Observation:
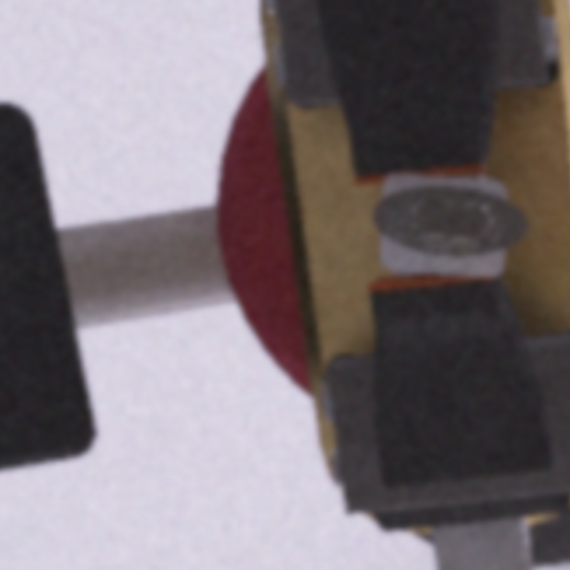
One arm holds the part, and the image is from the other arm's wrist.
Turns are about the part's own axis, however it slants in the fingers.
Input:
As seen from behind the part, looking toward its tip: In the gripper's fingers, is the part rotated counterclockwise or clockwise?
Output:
counterclockwise

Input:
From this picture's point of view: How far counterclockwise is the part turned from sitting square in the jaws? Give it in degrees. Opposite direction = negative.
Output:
-9.4

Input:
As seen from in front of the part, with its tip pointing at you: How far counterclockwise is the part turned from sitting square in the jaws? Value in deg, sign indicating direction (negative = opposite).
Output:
-9.4

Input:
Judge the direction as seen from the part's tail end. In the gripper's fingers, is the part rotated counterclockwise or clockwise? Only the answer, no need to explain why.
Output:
counterclockwise
